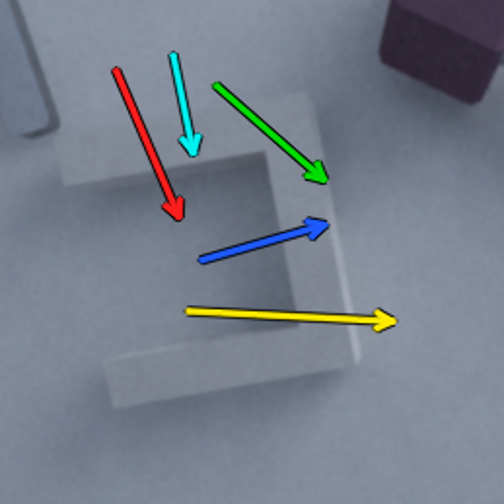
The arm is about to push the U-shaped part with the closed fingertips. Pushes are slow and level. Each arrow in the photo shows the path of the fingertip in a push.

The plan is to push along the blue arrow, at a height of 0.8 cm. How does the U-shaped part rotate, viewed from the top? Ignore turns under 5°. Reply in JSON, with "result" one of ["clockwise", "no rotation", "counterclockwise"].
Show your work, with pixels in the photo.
The push goes from [201, 260] to [324, 224].
In the photo, it goes mostly right.
The center of mass is at [240, 248].
The push's line passes through the center of mass.
Pushing right, through the center of mass, slides it with almost no turn.
Answer: {"result": "no rotation"}
